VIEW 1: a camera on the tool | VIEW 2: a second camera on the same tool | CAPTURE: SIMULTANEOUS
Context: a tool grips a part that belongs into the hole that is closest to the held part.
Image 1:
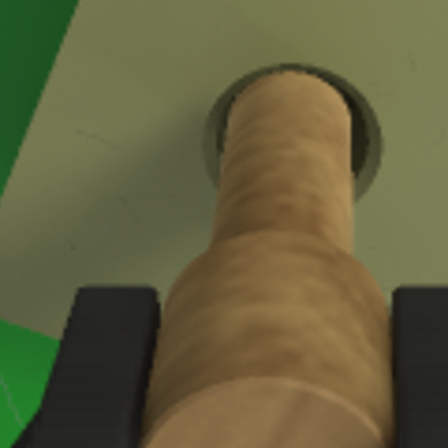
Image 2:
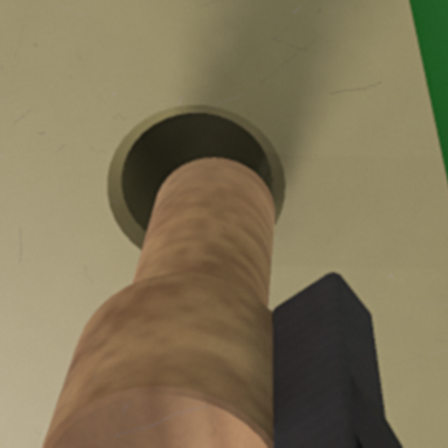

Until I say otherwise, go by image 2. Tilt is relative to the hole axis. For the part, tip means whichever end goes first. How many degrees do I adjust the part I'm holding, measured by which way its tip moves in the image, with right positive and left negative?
-2.4°
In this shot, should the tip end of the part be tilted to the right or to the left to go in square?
It should be tilted to the left.
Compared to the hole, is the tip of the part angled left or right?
Right.
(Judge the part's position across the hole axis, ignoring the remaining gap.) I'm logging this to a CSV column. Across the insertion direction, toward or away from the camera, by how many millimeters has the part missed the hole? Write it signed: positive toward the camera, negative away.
-2.8
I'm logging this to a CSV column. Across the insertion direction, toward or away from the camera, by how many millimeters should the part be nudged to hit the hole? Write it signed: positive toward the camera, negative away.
2.8
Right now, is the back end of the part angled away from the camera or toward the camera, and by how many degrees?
Toward the camera, 2.5 degrees
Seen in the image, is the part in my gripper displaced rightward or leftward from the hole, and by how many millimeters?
Rightward, 2.9 mm
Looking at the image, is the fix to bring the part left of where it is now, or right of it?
The fix is to bring it left.
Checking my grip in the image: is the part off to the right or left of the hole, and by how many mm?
Right, 2.9 mm
